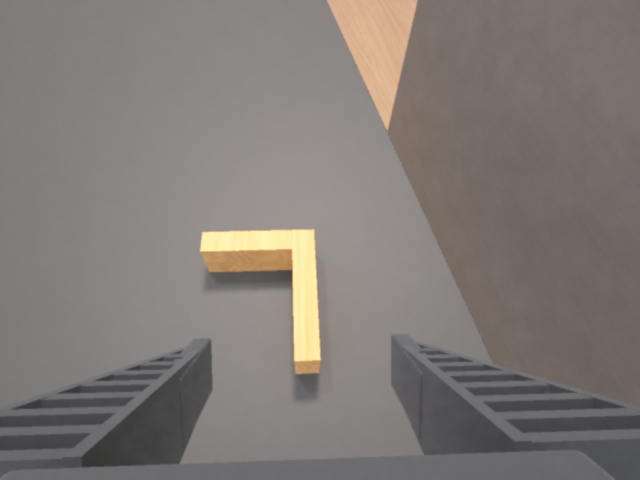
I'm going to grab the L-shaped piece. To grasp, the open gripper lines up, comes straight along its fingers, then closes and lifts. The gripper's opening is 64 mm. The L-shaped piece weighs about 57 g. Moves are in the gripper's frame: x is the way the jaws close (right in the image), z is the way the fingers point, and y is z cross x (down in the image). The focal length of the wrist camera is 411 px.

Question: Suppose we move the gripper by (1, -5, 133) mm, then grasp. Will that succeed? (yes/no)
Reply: no
